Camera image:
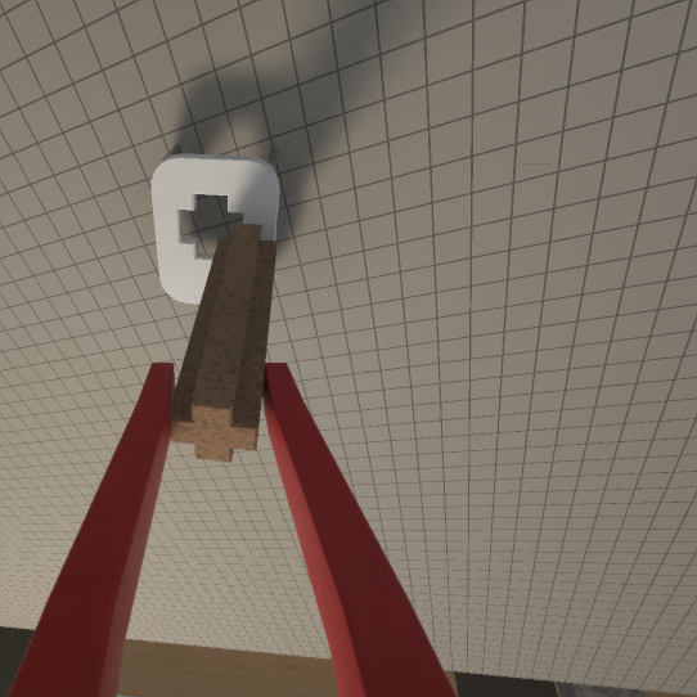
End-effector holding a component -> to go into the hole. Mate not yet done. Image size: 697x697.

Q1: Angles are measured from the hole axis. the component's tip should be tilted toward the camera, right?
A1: no
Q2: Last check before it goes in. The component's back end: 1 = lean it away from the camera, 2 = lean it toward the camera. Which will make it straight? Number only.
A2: 2
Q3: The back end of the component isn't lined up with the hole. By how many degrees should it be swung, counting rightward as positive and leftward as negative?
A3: -3°
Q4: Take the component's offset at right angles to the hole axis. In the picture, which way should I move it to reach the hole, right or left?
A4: left
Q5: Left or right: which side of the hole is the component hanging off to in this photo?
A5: right
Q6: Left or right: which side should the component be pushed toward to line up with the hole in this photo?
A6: left
